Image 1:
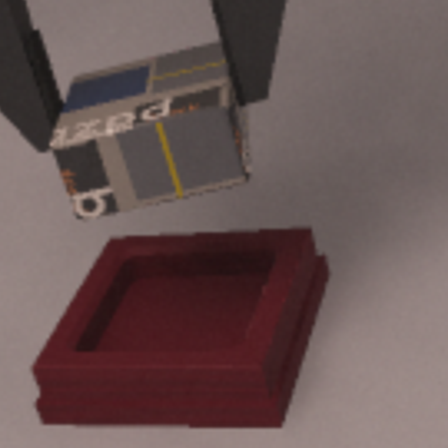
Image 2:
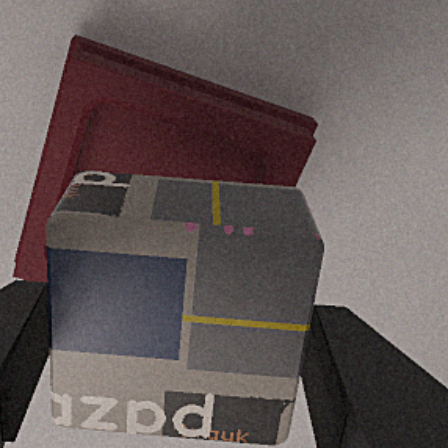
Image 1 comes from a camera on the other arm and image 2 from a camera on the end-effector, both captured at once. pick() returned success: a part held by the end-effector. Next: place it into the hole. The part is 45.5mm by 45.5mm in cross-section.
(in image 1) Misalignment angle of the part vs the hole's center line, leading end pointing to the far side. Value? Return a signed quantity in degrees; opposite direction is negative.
-1
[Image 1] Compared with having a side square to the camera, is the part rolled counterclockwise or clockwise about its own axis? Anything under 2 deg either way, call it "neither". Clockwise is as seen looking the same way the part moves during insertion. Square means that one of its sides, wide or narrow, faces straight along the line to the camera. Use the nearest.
Clockwise
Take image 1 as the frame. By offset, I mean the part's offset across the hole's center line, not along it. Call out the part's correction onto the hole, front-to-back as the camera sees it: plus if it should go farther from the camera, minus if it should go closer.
-1.4 mm
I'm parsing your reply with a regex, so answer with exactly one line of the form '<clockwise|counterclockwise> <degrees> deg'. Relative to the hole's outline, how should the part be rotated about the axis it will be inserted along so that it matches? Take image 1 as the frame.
clockwise 15 deg
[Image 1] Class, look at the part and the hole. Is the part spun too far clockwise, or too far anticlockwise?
anticlockwise
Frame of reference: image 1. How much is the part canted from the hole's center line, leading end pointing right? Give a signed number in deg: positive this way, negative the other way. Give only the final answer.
2
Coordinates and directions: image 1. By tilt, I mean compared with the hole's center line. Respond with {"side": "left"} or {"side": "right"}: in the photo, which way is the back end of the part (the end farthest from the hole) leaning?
{"side": "left"}
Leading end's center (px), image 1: [166, 163]
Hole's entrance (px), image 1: [176, 294]
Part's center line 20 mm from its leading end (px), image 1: [146, 95]
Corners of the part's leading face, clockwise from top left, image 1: [96, 146], [246, 111], [248, 182], [78, 221]
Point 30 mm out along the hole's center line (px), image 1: [149, 201]
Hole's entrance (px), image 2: [155, 213]
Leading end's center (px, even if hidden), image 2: [181, 279]
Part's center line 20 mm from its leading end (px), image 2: [176, 335]
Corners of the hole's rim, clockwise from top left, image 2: [93, 100], [273, 160], [208, 309], [47, 261]
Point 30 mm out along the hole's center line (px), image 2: [150, 267]
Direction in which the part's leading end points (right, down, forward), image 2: [0.05, -0.42, 0.91]
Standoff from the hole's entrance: 38.8 mm
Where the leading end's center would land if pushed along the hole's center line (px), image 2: [181, 206]
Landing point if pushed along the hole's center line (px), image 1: [200, 284]
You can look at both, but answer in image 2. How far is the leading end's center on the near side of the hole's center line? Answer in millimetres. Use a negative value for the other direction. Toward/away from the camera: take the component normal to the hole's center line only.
2.5
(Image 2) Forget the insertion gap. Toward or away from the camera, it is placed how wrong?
Too much toward the camera
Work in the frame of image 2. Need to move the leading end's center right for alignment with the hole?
No
